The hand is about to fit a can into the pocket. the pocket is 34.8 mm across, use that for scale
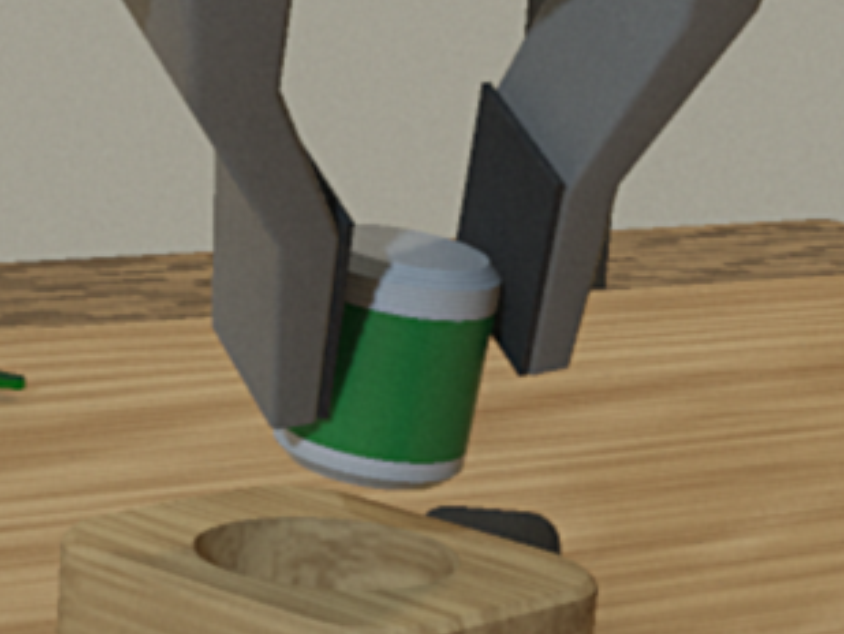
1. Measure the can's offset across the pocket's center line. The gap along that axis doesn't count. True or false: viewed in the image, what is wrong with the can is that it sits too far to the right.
True
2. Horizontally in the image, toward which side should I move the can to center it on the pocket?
The left.
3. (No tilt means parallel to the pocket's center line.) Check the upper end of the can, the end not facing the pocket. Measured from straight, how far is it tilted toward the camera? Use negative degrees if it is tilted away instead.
3°
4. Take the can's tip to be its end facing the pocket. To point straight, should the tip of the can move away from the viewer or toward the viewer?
toward
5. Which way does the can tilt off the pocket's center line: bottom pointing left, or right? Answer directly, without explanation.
Left
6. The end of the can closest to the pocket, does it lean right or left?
It leans left.
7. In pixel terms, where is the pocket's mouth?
(326, 551)
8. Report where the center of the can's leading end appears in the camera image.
(365, 463)
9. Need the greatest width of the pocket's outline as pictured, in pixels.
268
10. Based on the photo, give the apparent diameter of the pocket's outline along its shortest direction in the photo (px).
71
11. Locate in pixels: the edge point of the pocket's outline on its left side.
(192, 542)
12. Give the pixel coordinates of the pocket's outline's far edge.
(329, 517)
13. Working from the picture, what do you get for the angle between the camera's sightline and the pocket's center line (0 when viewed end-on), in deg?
75
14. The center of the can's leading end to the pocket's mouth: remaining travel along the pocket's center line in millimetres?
11.6 mm
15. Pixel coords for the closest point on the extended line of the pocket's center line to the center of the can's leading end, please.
(332, 464)
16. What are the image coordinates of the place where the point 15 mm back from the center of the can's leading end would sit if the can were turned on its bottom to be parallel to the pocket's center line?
(373, 349)
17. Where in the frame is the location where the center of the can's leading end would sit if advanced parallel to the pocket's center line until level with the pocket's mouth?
(359, 550)
